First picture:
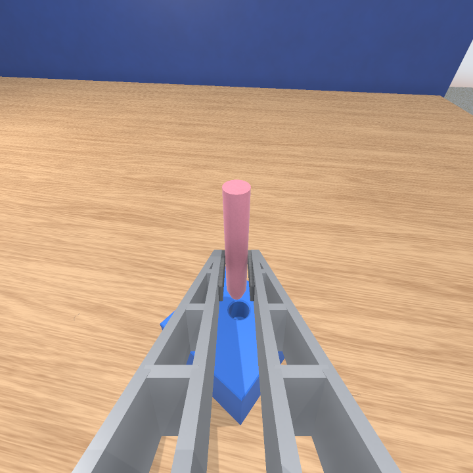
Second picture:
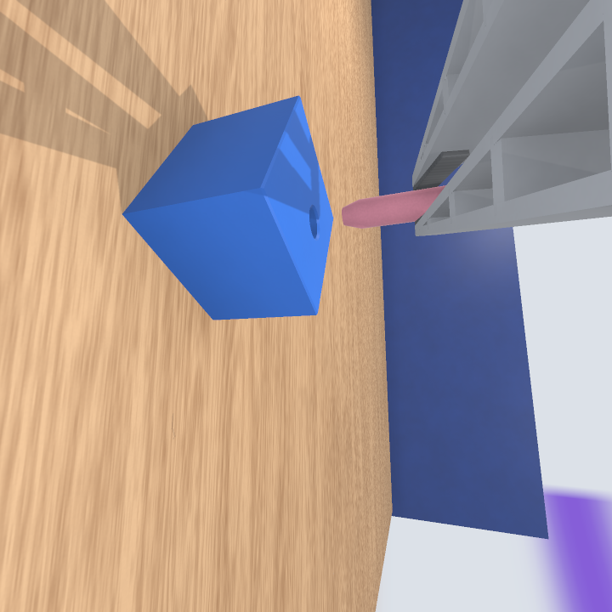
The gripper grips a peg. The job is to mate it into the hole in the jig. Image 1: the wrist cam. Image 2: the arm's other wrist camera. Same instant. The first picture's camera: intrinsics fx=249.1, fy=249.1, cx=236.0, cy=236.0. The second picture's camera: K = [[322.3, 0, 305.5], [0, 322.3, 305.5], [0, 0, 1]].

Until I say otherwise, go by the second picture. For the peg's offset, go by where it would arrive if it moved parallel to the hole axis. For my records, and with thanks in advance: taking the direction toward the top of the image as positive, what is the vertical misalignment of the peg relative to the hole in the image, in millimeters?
+1 mm
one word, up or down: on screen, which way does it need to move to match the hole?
down
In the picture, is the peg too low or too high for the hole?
It's too high in the picture.
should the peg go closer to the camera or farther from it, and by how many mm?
closer to the camera, 3 mm
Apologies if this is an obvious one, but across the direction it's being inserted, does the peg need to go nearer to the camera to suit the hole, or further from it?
nearer
